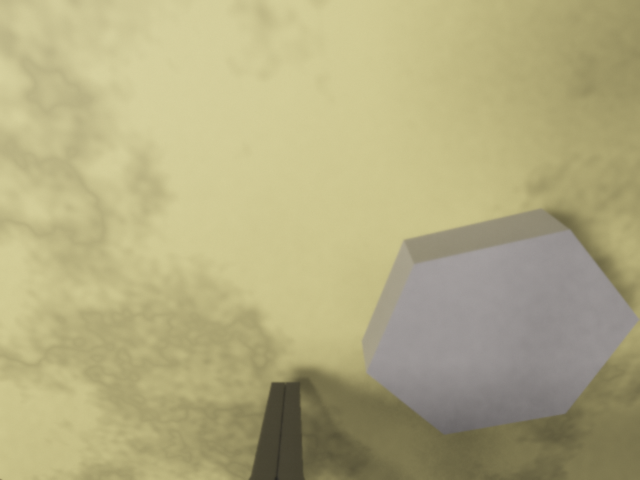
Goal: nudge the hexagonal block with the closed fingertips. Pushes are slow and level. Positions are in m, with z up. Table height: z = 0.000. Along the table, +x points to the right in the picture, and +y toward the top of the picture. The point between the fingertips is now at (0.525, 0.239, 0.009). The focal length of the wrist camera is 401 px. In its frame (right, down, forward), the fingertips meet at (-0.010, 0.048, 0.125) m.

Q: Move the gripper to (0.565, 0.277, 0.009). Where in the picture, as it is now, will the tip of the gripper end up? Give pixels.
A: (428, 291)

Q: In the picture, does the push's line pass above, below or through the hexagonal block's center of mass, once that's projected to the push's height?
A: Above it

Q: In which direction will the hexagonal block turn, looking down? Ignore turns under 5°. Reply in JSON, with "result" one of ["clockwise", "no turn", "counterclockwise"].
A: {"result": "clockwise"}
